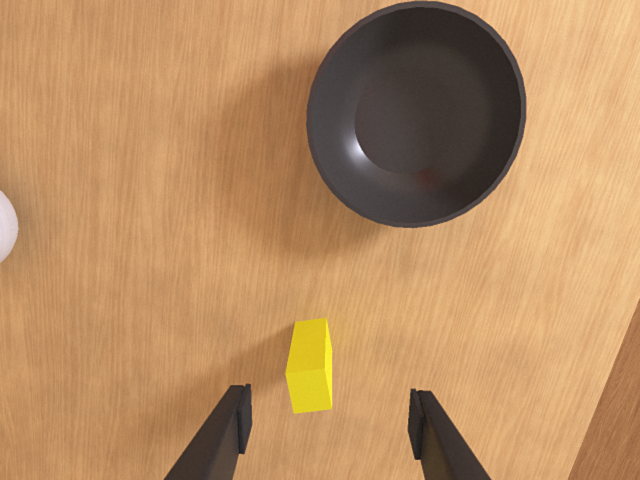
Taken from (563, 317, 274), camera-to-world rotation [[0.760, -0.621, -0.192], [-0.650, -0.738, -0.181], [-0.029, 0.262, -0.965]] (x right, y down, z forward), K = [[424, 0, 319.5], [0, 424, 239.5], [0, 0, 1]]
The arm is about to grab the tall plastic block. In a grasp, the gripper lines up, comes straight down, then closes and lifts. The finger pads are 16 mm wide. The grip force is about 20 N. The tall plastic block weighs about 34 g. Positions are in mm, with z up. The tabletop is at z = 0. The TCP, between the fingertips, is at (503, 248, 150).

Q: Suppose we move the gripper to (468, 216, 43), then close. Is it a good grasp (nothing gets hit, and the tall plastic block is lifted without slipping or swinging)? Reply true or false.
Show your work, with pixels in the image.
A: Open fingertips: (277, 359) and (364, 361)
Their height above the table: 43 mm
Way in: clear.
The fingers overlap it by 22 mm from their tips.
Width at the pads: 23 mm
Once gripped, the pads press on it head-on.
Weight: about 34 g
Center of mass: (311, 360), 8 mm horizontally from the middle of where it's gripped
The pads can hold that.
Answer: true

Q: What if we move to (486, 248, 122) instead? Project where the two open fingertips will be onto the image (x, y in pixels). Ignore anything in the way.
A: (233, 384) and (363, 388)

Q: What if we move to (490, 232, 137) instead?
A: (260, 427) and (400, 432)

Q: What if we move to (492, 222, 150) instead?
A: (279, 470) and (429, 475)

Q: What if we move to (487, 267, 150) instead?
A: (178, 391) and (335, 395)

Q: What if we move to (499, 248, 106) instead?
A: (264, 345) and (384, 348)

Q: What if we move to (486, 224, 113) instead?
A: (276, 407) and (397, 411)
